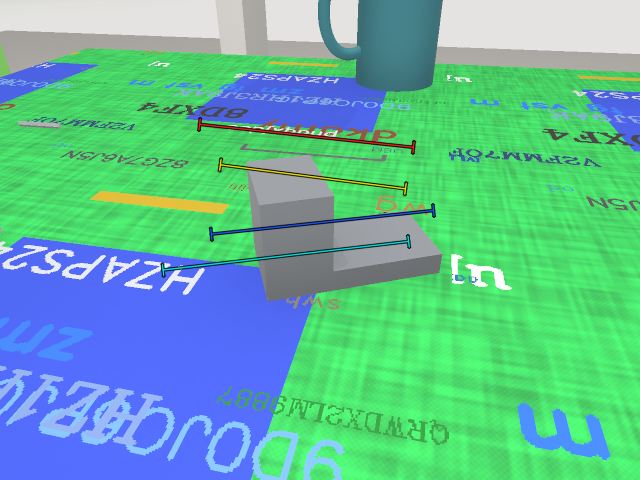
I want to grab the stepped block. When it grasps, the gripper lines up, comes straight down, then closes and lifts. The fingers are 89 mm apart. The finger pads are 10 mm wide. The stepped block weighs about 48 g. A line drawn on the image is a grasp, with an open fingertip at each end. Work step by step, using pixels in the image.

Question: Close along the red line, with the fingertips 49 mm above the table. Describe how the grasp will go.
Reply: Open fingertips: (199, 124) and (413, 147)
Way in: clear.
Between the pads: nothing. They close 8 mm short of it.
Answer: The fingers miss it, and close on air.
